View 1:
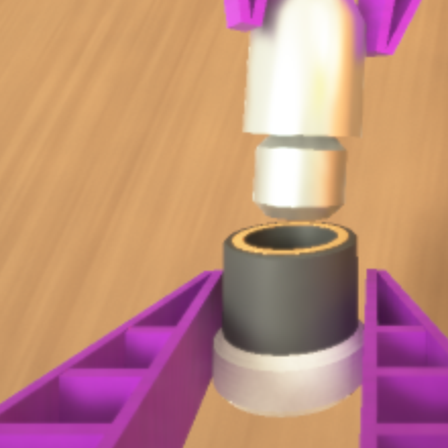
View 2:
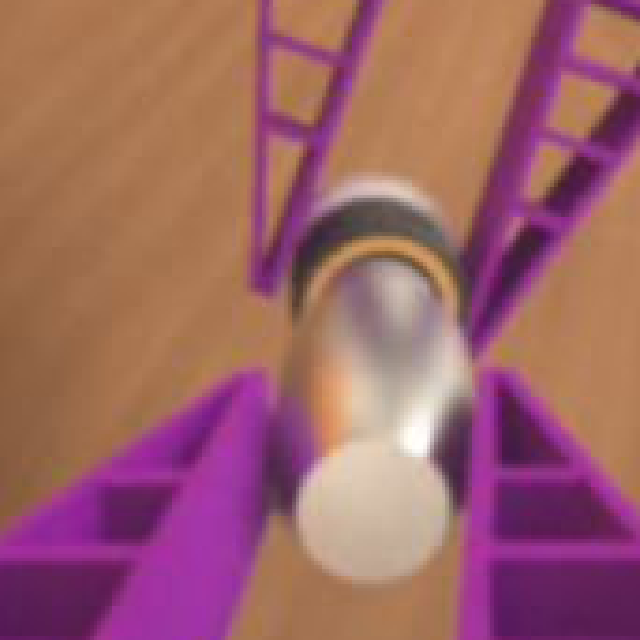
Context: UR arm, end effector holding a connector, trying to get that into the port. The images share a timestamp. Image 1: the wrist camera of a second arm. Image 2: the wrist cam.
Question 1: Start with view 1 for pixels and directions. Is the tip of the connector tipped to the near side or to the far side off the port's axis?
near side
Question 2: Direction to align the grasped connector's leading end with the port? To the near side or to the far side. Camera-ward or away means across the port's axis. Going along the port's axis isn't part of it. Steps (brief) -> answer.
View 1: tip at (298, 215), port at (291, 236)
View 2: tip at (376, 312), port at (380, 313)
Let g be the gap along the axis, d the offset away from view 1's camera, and s the offset to the right in view 1
s ≈ 1.3 mm
In view 1 it looks 3.4 mm out along the axis: 0.97 g + 0.25 d = 3.4
In view 2 it looks -0.3 mm out along the axis: 0.35 g + 0.84 d - 0.41 s = -0.3
Solving: g = 3.8 mm, d = -1.3 mm
Answer: far side
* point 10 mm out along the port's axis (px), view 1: (290, 179)
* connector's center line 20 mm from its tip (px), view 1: (304, 101)
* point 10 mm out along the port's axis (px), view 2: (387, 342)
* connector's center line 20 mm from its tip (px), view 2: (375, 392)
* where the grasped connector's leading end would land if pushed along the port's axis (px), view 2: (373, 302)
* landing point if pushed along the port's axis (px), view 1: (298, 238)
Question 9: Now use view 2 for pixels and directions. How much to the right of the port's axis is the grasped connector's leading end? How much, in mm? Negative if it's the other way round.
-0.6
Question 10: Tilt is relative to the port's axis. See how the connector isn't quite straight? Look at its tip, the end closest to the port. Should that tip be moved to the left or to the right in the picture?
Left
